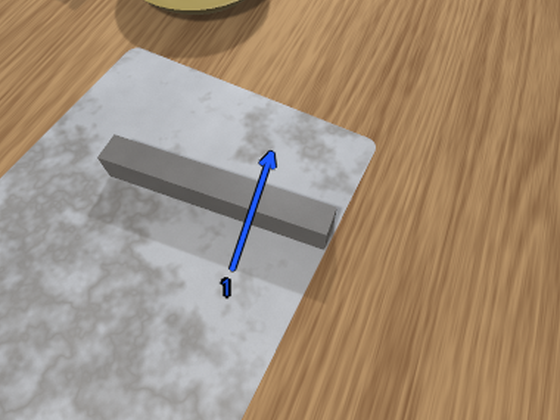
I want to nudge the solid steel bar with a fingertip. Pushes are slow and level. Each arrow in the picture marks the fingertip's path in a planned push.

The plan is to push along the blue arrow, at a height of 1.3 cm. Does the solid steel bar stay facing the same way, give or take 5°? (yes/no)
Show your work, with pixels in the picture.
The push goes from (232, 268) to (271, 153).
In the picture, it goes mostly up.
The center of mass is at (216, 190).
The push's line passes right of the center of mass.
Pushing up, right of the center of mass, turns it counterclockwise.
Answer: no
